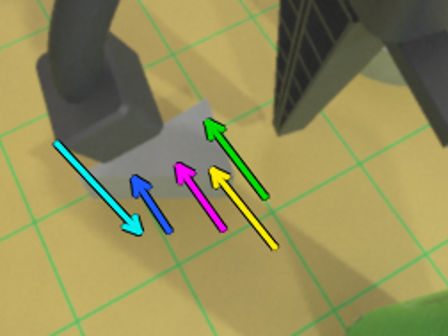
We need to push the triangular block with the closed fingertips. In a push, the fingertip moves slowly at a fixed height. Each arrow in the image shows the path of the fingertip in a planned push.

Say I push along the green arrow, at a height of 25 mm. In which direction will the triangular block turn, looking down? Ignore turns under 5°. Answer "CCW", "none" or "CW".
CCW
